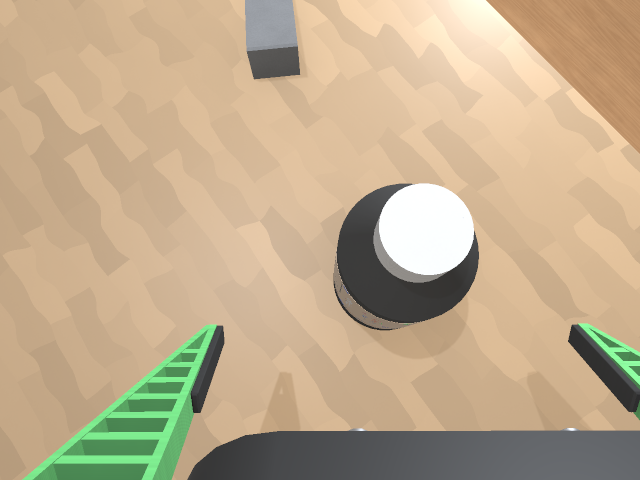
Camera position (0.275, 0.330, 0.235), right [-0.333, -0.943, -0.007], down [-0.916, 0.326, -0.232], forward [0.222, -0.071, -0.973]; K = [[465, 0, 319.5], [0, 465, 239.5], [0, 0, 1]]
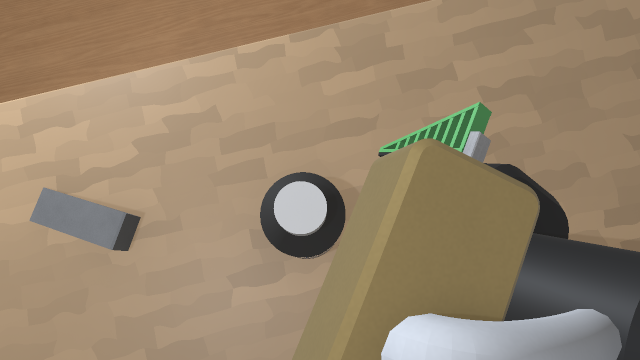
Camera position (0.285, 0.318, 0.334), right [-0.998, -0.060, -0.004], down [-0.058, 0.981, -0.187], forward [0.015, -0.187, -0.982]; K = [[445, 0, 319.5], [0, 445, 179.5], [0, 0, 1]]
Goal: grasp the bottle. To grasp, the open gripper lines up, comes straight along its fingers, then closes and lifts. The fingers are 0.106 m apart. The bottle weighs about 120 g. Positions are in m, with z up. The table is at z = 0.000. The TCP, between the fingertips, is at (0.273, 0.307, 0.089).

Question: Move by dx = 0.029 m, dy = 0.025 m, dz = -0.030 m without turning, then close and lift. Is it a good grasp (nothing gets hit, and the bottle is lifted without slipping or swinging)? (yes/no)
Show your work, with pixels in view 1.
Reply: Open fingertips: (155, 285) and (433, 284)
Their height above the table: 0.059 m
Way in: a finger hits the bottle at (446, 301).
Answer: no
